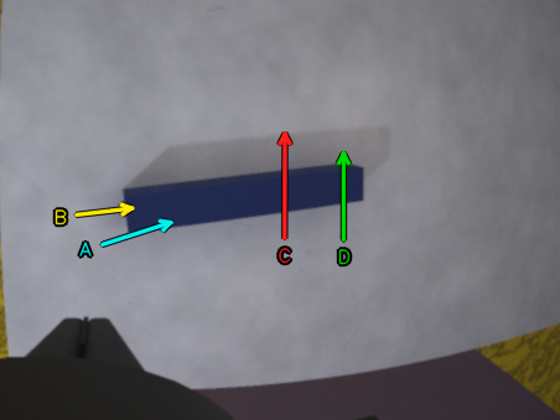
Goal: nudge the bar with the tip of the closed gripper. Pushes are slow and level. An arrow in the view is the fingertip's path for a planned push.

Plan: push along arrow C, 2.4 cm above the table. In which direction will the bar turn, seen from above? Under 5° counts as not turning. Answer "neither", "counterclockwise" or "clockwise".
counterclockwise
